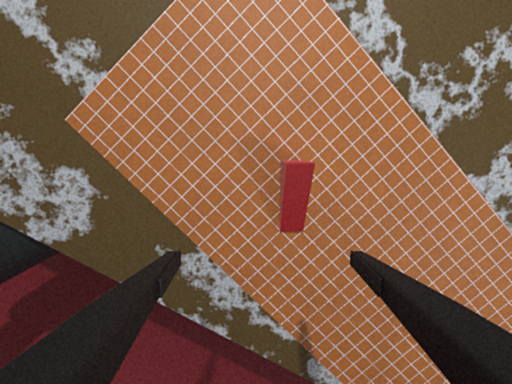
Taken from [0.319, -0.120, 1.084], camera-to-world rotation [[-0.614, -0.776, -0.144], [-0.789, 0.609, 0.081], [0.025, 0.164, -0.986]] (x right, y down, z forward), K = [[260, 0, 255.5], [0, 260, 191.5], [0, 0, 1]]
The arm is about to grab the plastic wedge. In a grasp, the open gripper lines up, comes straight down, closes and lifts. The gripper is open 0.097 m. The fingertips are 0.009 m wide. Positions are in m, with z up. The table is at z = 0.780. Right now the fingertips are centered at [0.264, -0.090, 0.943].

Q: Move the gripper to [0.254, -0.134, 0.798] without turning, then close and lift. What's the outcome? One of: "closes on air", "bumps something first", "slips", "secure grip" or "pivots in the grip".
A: secure grip

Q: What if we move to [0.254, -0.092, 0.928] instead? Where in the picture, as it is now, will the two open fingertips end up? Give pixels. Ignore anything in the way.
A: [200, 258] and [352, 258]

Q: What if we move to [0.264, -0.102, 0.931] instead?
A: [200, 237] and [357, 237]

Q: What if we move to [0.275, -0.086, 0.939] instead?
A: [165, 245] and [331, 245]

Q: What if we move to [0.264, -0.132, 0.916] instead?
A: [240, 203] and [385, 203]
